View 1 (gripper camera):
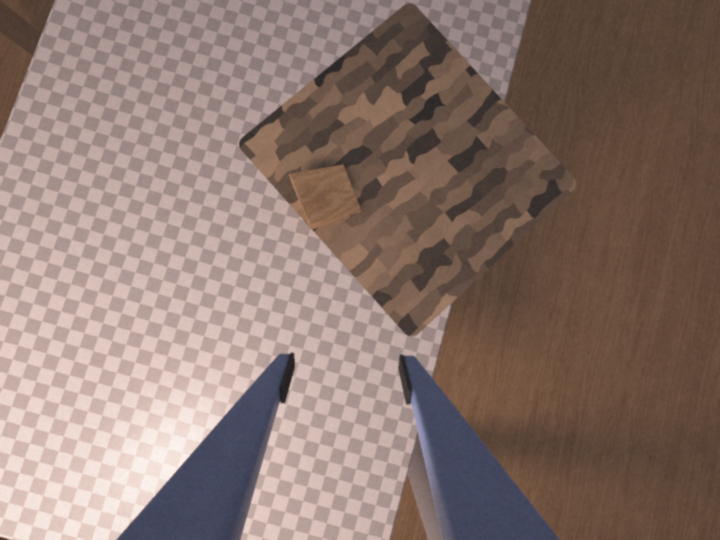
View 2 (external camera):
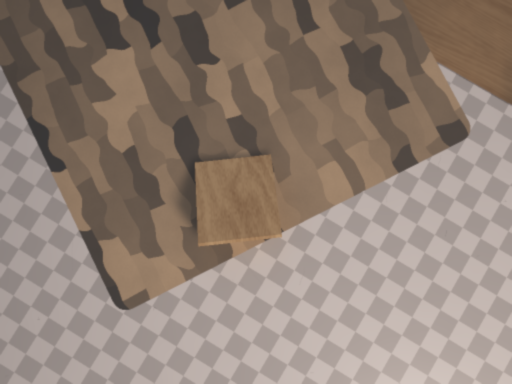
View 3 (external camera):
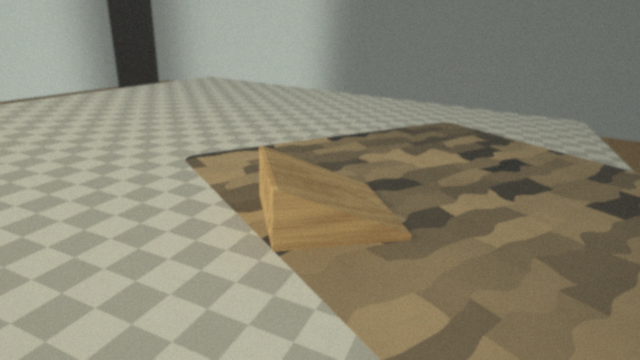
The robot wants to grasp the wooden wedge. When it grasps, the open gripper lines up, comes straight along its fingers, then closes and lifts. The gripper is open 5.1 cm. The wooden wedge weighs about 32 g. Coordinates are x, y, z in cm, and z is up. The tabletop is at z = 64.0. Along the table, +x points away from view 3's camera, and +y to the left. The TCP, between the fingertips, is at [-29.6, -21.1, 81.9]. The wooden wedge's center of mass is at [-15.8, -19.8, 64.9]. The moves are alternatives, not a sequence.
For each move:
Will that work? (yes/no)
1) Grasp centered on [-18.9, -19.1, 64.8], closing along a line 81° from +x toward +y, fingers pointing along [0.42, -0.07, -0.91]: no
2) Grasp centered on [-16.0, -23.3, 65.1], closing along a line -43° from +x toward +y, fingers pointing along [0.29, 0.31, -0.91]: no
